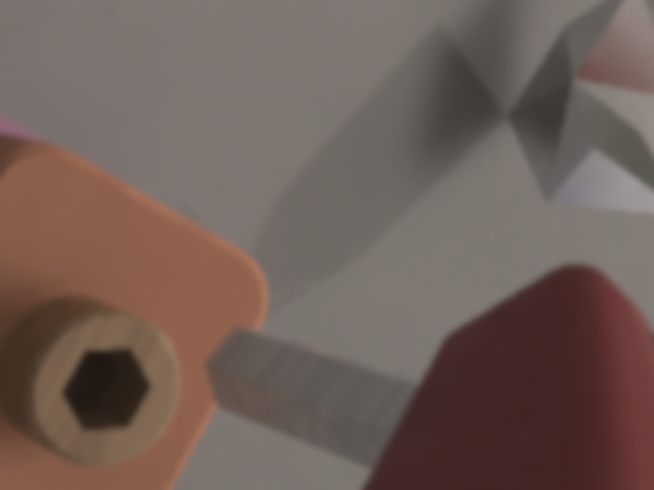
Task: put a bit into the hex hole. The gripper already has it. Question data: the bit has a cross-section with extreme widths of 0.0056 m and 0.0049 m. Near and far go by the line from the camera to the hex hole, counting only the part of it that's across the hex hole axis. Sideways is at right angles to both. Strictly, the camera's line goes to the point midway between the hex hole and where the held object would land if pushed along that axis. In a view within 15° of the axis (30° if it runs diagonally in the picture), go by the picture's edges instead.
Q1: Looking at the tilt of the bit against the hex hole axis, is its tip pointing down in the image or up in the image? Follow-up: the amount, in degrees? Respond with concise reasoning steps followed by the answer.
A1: Tip at [245, 369]
10 mm back along its center line: [314, 393]
If it were straight, that would be at [313, 396]
The difference has a component of 2.7 px up in the image
At about 18.07 px/mm, that's 2.7 / 18.07 = 0.1 mm
Its tail end leans asin(0.1 / 10) = 1° that way, so its tip points down in the image
Answer: Down, 1°

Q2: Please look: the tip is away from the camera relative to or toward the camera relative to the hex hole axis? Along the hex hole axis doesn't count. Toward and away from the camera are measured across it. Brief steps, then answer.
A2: Tip at [245, 369], hex hole at [107, 389]
Gap along the axis ≈ 16.5 mm
Pushed straight in, it lands at [149, 330]
Its miss has a component of 12.8 px away from the camera
Scale that way ≈ 14.32 px/mm
Offset = 12.8 / 14.32 = 0.9 mm
Answer: Away

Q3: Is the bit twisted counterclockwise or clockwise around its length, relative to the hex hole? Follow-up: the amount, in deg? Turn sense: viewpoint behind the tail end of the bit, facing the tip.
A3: Clockwise, 12°

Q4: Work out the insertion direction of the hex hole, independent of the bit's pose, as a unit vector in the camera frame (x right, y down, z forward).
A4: [-0.55, -0.04, 0.84]
